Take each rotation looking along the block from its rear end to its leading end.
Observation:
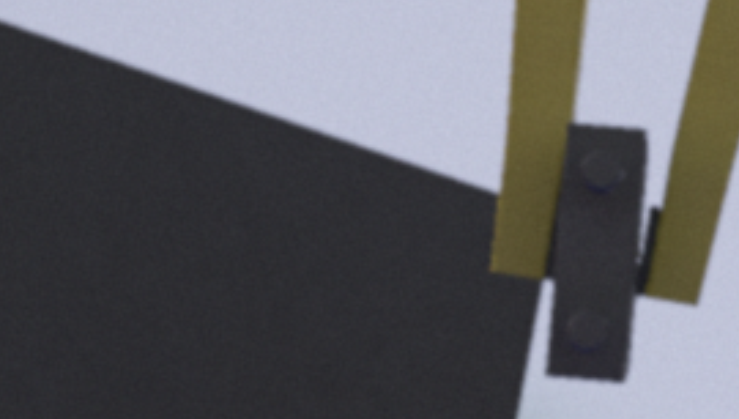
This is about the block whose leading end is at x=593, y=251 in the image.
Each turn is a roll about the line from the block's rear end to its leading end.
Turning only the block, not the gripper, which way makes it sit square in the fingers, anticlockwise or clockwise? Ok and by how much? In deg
5° anticlockwise

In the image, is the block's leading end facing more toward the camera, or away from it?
toward
